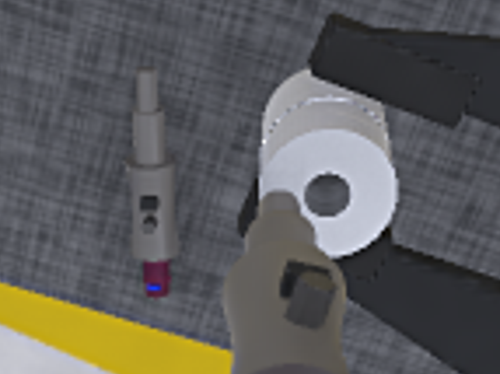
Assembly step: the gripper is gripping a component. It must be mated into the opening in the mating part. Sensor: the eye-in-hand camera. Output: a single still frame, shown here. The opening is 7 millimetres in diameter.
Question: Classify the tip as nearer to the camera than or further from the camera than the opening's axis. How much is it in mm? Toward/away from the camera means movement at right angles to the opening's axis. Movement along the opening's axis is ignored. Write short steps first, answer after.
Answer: Tip at (278, 208), opening at (327, 195)
Gap along the axis ≈ 0.3 mm
Pushed straight in, it lands at (278, 208)
Its miss has a component of 10.0 px further from the camera
Scale that way ≈ 6.25 px/mm
Offset = 10.0 / 6.25 = 1.6 mm
So: 1.6 mm further
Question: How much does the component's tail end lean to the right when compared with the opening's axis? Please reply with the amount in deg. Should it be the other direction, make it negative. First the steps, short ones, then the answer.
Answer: Tip at (278, 208)
30 mm back along its center line: (284, 304)
If it were straight, that would be at (276, 302)
The difference has a component of 7.3 px to the right
At about 7.73 px/mm, that's 7.3 / 7.73 = 0.9 mm
Its tail end leans asin(0.9 / 30) = 2° that way, so its tip points to the left
So: 2
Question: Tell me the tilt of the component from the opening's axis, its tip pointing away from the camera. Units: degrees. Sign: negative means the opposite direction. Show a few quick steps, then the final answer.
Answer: If it were straight, the component would be seen about 23° from end-on
It's seen about 24° from end-on
Its tail end leans 24 - 23 = 1° further from the camera, so its tip points nearer to the camera
So: -1
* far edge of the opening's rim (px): (327, 217)
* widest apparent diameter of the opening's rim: 47 px
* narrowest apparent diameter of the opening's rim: 43 px
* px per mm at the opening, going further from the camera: 6.3
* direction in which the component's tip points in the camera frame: [0.08, -0.58, 0.81]
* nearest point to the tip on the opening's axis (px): (327, 196)
